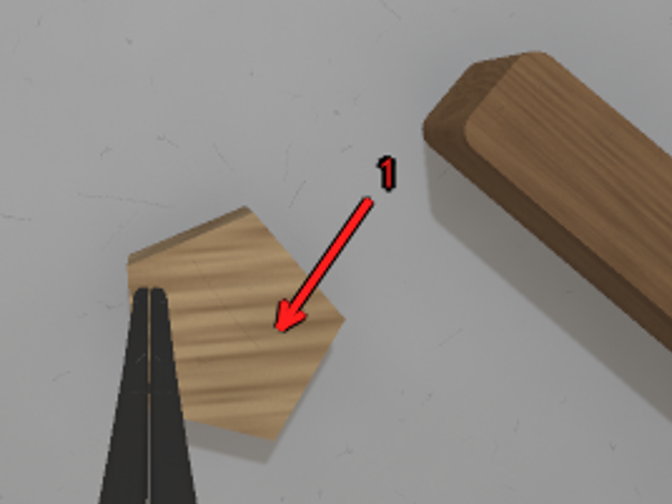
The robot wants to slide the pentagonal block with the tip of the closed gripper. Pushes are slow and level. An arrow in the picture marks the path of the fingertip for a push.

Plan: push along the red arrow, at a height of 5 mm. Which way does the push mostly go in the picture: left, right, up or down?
down

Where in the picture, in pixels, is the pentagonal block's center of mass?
(224, 320)

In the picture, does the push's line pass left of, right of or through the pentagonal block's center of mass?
Right of it

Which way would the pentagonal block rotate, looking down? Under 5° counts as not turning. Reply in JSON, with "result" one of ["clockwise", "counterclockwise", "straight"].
{"result": "clockwise"}
